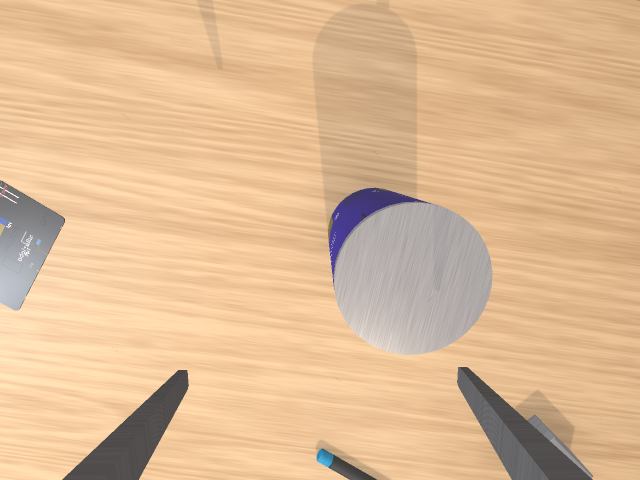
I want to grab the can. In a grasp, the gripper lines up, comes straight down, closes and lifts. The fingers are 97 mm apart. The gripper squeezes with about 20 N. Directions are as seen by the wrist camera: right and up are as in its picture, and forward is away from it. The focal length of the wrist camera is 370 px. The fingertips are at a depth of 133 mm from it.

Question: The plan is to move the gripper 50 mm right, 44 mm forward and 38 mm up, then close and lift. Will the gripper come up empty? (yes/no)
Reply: no

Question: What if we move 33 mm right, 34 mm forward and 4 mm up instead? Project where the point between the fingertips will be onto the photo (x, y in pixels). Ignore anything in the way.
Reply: [395, 339]

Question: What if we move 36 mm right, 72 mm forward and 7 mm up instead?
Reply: [385, 315]
